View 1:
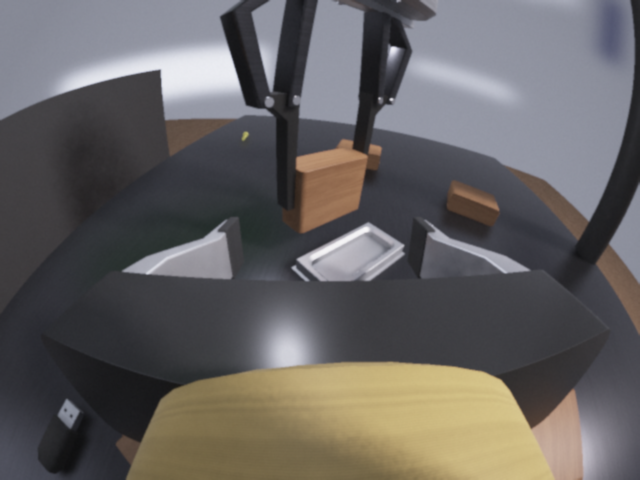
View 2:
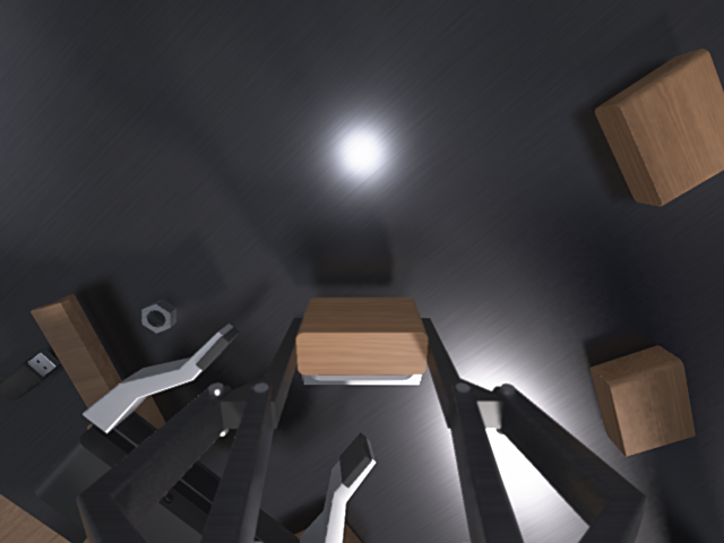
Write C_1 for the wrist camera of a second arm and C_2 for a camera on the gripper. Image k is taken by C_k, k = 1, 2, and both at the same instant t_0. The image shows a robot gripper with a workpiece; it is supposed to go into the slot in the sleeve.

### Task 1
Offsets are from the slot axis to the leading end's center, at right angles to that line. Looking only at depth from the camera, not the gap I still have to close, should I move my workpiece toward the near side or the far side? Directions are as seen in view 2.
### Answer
Toward the far side.
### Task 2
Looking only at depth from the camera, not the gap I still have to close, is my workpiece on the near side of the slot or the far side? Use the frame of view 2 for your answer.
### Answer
It's on the near side.
